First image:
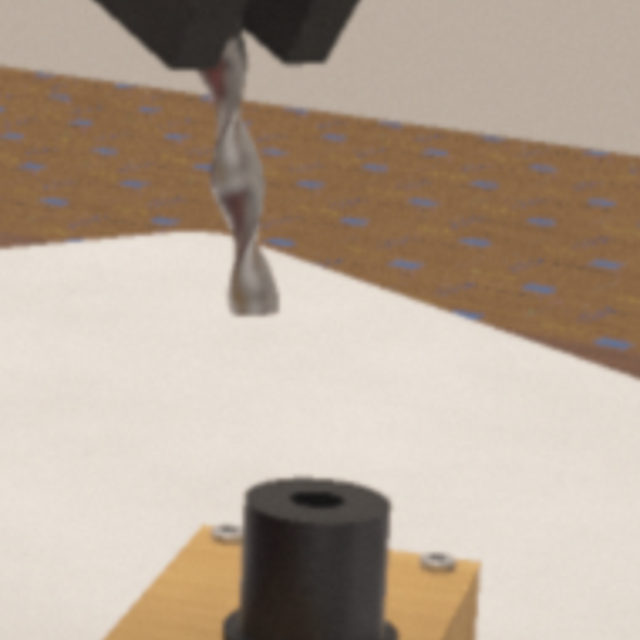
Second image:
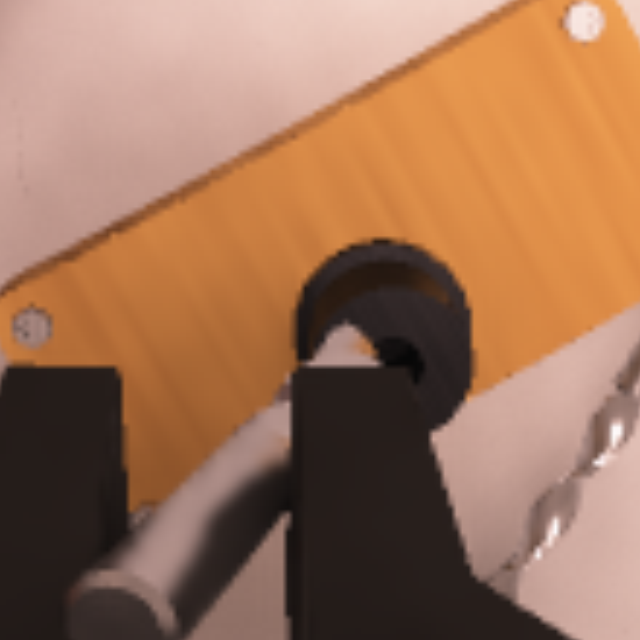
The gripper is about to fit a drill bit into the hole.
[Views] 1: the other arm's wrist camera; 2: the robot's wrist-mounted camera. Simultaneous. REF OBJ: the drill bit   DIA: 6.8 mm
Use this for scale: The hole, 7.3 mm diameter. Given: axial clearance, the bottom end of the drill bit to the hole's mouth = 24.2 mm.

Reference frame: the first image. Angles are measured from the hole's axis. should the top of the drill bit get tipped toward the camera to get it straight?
no

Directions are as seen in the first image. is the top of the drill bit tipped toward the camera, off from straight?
yes

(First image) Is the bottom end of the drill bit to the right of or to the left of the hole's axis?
Left

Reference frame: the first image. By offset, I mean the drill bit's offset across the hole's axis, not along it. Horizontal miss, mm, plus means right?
-9 mm

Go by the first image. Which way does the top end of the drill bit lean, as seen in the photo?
Left

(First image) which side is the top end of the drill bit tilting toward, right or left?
left

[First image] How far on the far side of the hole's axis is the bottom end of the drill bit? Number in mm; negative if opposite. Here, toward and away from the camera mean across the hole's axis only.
2
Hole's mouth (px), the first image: (317, 499)
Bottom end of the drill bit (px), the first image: (254, 312)
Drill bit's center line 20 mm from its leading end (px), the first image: (235, 167)
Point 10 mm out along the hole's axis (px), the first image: (321, 425)
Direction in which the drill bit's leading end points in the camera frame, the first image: [0.16, 0.92, 0.35]
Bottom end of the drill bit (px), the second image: (359, 353)
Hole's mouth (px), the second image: (392, 367)
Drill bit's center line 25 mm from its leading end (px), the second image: (300, 423)
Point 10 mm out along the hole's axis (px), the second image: (398, 390)
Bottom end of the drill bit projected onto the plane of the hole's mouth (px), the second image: (350, 302)
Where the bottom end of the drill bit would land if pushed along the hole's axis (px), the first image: (246, 491)
